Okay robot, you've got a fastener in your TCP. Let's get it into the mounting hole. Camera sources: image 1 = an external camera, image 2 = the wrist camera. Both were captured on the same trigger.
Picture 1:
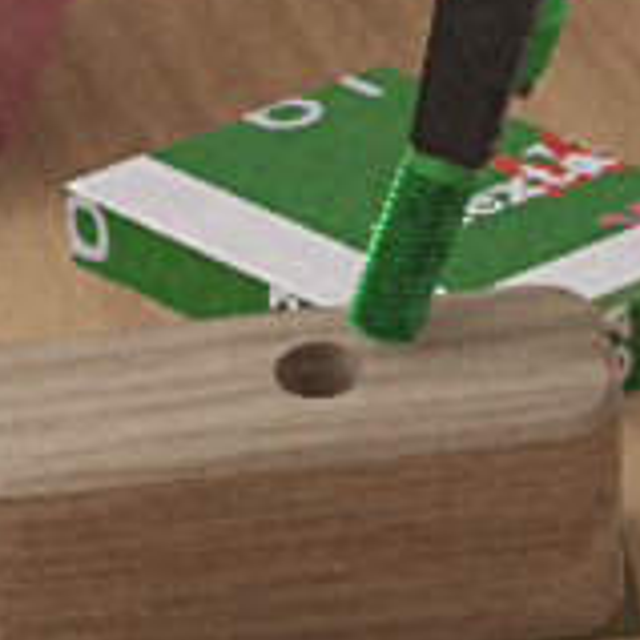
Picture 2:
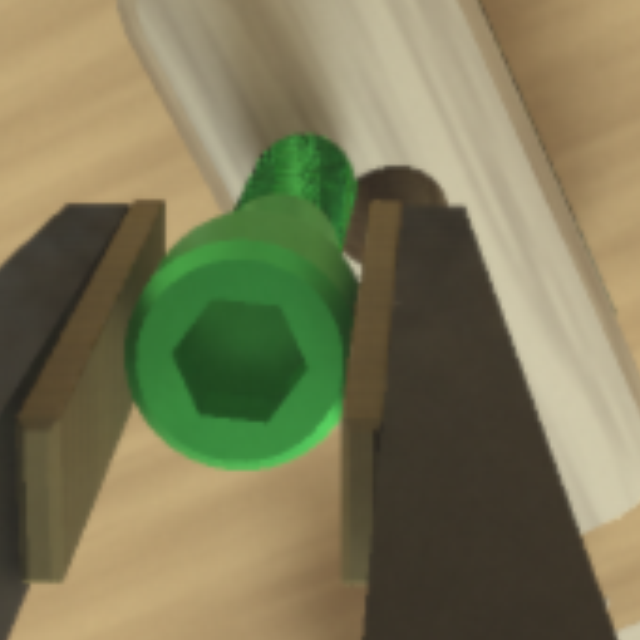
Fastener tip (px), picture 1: (381, 323)
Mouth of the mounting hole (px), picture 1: (318, 369)
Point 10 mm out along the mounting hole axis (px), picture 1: (314, 293)
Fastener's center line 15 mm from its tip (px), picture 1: (427, 203)
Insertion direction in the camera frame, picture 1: [0.14, 0.74, 0.65]
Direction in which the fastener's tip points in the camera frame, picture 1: [-0.22, 0.78, 0.59]
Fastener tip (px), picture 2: (304, 182)
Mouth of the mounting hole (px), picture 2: (390, 217)
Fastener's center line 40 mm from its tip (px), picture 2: (241, 355)
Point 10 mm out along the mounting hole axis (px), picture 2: (414, 289)
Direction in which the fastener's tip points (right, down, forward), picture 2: [0.00, -0.06, 1.00]
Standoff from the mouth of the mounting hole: 1.5 mm
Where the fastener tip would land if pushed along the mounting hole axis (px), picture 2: (302, 173)
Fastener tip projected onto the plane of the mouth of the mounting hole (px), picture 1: (381, 334)
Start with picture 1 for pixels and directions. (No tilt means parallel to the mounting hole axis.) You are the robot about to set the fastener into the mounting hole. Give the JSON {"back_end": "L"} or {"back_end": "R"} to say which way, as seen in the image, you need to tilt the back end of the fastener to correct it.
{"back_end": "L"}
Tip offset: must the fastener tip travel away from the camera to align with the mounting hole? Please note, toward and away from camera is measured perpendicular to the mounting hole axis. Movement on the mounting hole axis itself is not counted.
No
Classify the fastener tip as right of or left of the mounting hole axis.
Right
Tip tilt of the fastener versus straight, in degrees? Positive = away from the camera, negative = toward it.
-6.3°
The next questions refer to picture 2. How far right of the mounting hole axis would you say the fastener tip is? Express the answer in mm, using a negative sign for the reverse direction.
-5.5
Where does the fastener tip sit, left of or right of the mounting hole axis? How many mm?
Left, 5.5 mm
